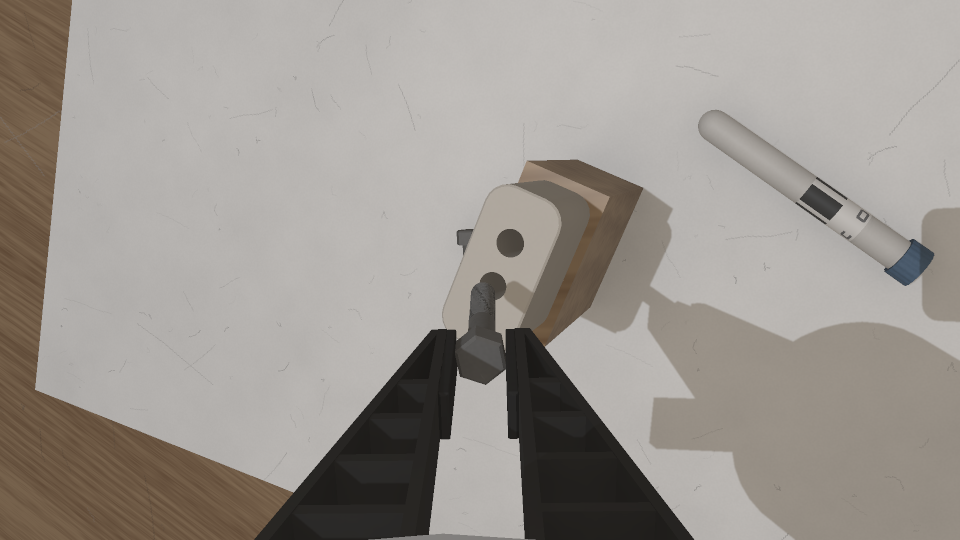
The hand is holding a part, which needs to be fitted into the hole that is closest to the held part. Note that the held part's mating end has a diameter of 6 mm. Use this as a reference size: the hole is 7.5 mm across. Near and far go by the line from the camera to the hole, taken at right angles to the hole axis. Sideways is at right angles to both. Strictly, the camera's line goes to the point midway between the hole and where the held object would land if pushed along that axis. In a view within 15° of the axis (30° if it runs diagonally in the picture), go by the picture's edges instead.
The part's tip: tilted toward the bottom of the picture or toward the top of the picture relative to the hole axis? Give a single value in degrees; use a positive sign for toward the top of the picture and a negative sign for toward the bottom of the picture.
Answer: 17

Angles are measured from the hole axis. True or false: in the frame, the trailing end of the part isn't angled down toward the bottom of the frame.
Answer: False

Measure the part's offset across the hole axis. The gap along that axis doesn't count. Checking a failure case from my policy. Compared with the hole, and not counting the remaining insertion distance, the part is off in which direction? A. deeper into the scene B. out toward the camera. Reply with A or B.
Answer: B
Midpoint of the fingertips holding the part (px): [481, 348]

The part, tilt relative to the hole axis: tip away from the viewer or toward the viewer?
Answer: Away
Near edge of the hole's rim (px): [504, 280]
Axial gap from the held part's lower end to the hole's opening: 0.0164 m
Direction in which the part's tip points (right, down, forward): [0.02, -0.30, 0.95]
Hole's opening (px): [492, 286]
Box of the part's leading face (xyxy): [471, 282, 495, 304]
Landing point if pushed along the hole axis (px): [503, 283]
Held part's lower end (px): [483, 293]
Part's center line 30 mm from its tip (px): [481, 342]
